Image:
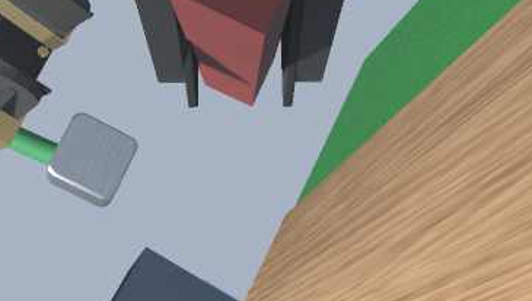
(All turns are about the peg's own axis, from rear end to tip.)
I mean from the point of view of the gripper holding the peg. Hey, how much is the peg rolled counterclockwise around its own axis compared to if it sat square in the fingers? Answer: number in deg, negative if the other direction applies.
-25
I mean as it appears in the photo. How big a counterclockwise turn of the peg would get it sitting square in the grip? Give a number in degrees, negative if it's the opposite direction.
25
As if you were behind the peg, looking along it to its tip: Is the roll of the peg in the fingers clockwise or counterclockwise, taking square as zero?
Clockwise
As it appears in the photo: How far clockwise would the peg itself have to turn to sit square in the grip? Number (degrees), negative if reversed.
-25
